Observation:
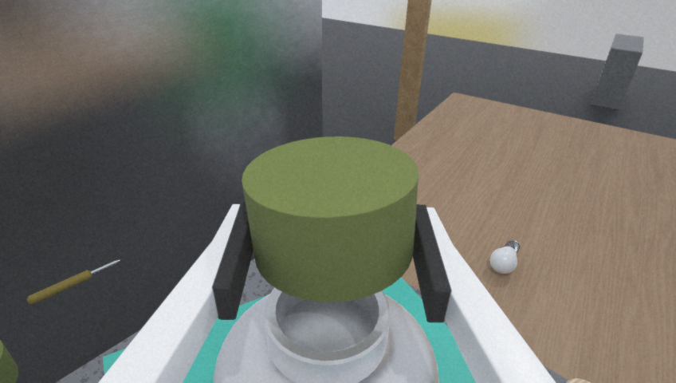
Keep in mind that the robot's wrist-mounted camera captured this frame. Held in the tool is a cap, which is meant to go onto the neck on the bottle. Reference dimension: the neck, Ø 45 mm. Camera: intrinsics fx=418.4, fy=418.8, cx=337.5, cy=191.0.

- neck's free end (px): (327, 307)
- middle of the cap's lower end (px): (333, 246)
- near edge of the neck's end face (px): (326, 360)
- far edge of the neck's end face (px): (328, 265)
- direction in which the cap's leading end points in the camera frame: [0.03, 0.87, 0.49]
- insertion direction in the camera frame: [-0.02, 0.84, 0.55]
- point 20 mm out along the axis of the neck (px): (327, 265)
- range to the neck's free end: 15.5 cm
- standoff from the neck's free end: 27.3 mm
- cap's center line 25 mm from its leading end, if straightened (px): (335, 180)
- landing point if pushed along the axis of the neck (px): (332, 304)
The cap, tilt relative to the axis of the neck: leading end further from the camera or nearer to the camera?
nearer
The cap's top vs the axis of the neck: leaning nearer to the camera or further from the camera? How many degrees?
further, 4°
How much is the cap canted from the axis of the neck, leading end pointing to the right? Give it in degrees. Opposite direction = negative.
3
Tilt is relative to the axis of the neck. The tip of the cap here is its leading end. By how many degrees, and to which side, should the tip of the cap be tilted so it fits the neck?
3° to the left
